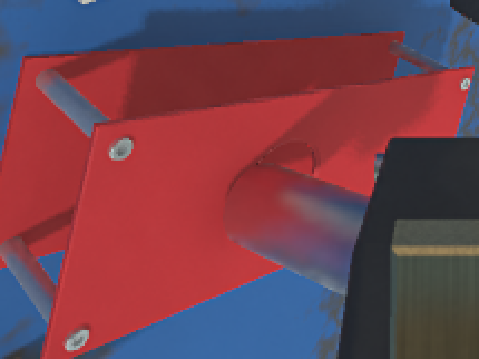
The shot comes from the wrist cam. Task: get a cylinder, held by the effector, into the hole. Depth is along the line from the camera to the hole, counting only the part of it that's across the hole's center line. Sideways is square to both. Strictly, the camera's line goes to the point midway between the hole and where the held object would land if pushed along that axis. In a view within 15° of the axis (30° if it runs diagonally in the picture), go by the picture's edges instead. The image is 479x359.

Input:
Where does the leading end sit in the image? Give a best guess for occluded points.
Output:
[253, 201]
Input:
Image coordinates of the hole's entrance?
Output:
[281, 185]
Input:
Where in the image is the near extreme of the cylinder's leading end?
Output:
[233, 187]
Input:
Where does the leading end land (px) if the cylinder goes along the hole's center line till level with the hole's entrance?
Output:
[248, 197]
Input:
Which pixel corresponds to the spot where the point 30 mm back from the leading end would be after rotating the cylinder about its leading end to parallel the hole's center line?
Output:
[331, 267]
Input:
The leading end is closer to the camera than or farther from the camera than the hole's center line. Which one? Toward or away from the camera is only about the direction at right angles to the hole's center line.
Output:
closer
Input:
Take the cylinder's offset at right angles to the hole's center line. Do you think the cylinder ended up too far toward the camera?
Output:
Yes
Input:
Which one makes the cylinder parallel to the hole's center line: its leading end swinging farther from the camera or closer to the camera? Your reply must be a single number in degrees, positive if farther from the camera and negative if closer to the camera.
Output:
-10.4
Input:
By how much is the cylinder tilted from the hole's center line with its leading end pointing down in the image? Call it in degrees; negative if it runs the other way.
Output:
10.7
